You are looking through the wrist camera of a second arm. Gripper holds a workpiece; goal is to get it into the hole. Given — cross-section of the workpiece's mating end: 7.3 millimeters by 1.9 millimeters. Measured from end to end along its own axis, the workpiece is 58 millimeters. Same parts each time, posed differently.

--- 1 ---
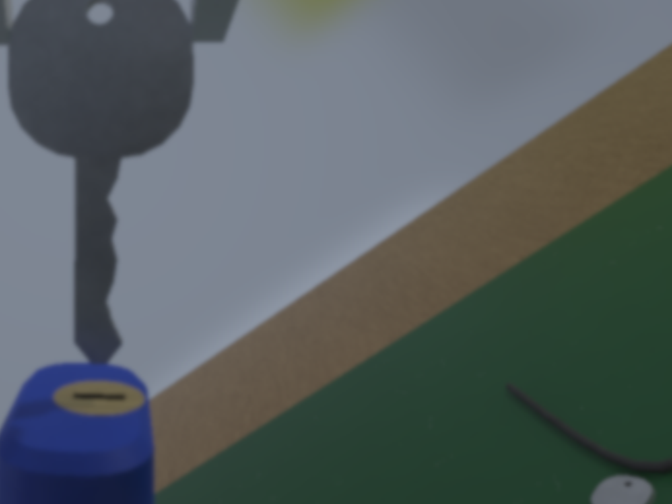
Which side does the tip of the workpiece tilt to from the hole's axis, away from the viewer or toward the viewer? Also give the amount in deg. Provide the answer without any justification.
0 degrees

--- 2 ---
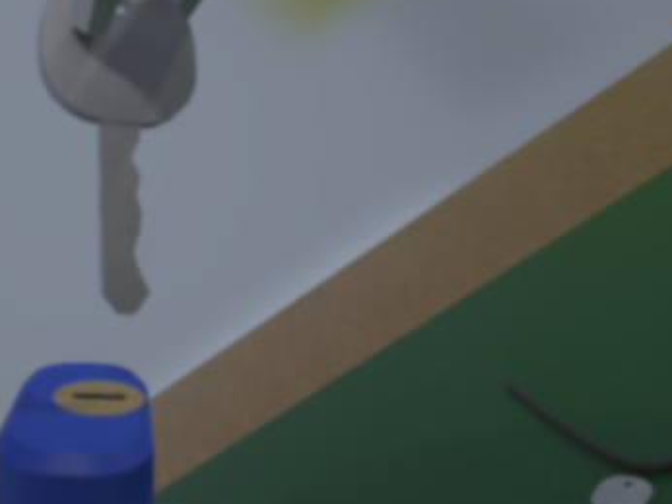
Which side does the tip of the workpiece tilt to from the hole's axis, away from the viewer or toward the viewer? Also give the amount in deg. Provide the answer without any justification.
Toward, 16 degrees
